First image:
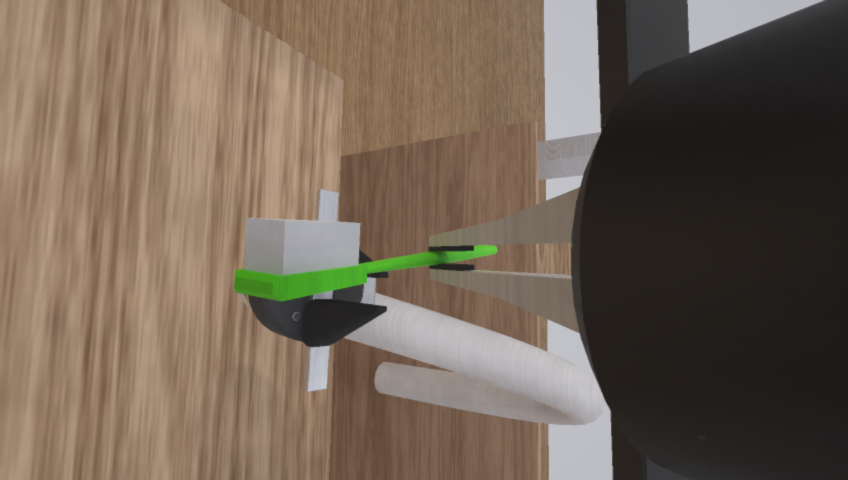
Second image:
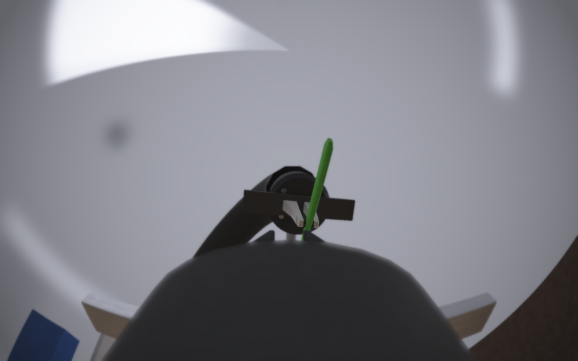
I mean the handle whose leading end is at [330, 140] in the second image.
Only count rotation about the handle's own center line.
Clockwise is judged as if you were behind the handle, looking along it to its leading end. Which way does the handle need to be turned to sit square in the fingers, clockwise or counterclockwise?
counterclockwise

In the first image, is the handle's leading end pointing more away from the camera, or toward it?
away
